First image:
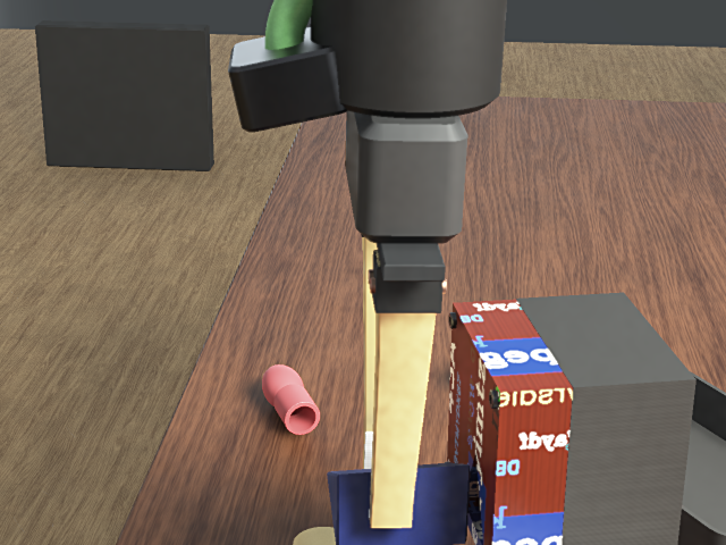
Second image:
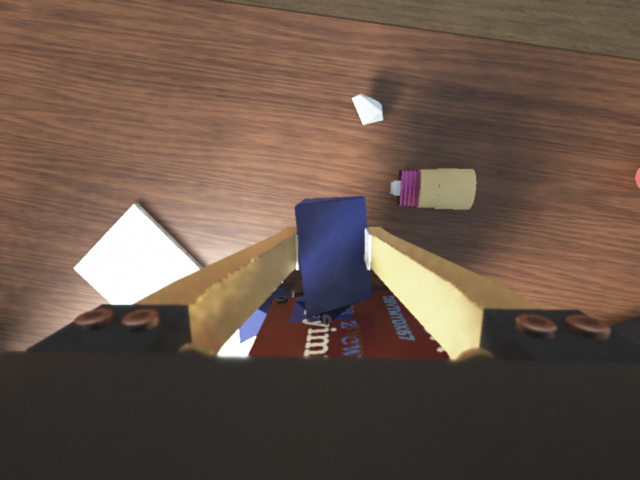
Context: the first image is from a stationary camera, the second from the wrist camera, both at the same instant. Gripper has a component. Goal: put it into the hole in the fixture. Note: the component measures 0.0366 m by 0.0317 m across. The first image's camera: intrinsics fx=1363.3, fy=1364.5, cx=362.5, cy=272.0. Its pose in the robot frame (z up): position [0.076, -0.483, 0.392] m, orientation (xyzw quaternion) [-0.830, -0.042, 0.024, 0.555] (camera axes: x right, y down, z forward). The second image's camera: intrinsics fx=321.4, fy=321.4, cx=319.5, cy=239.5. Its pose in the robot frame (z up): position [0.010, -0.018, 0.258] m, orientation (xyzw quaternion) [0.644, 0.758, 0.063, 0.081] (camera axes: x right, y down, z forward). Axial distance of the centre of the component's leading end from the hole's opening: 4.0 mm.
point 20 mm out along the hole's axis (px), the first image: (424, 503)
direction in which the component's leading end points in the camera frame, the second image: [0.09, 0.98, 0.20]
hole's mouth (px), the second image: (327, 306)
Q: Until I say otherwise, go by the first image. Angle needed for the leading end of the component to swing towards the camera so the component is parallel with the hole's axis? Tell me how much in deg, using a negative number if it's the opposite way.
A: 0
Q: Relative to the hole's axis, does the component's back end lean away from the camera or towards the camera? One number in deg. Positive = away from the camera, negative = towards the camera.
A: 0
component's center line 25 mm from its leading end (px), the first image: (401, 494)
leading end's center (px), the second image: (330, 302)
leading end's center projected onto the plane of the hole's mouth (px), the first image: (472, 489)
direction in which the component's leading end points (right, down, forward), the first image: [0.99, -0.05, 0.15]
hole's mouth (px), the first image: (473, 499)
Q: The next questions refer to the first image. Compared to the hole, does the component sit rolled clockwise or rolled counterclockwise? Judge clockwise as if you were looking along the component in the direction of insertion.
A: clockwise
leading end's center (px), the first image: (463, 490)
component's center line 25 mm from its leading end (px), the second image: (326, 254)
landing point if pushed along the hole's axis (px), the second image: (331, 309)
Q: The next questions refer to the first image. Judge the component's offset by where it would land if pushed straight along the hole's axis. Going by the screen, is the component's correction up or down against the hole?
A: The correction is down on the screen.
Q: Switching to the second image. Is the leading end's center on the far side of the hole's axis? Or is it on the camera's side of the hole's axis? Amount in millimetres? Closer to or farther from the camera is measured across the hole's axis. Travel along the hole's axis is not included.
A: 4 mm to the camera's side
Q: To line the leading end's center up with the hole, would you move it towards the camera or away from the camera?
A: away
